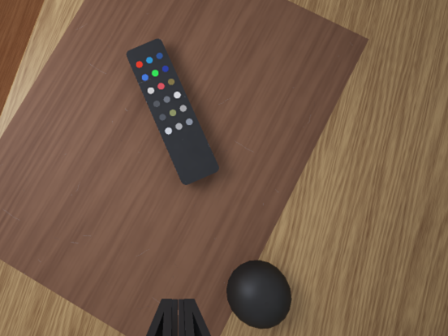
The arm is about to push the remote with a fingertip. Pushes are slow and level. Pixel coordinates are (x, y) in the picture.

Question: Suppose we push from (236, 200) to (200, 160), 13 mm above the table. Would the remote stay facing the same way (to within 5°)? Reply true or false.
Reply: true
